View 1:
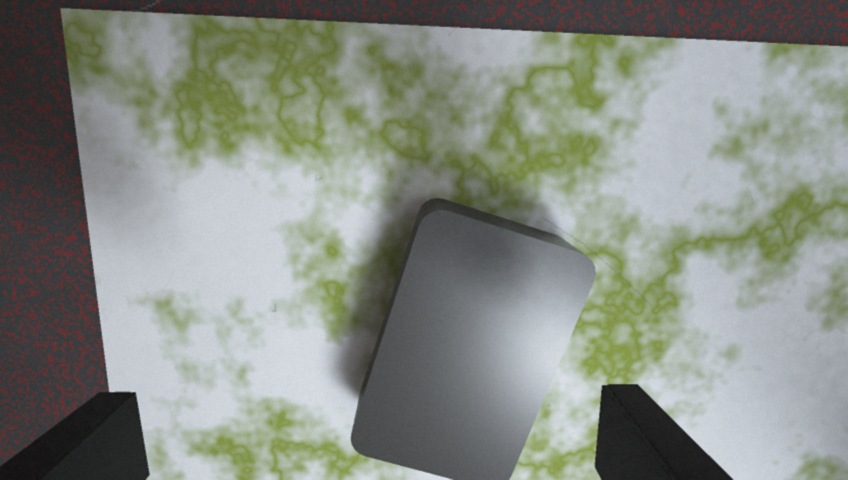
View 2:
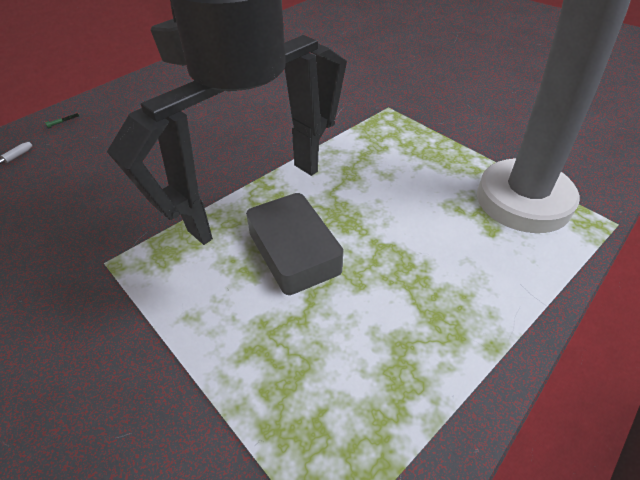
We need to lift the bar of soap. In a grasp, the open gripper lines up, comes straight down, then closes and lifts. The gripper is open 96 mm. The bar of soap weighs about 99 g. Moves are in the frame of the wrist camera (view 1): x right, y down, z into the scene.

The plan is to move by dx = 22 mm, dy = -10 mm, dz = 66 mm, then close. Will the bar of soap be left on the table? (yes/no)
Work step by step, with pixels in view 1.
Open fingertips: (320, 327) and (590, 324)
Their height above the table: 6 mm
Way in: clear.
The fingers overlap it by 19 mm from their tips.
Width at the pads: 63 mm
Once gripped, the pads press on it about 15° from head-on.
Weight: about 99 g
Center of mass: (464, 342), 3 mm horizontally from the middle of where it's gripped
The pads can hold that.
Answer: no
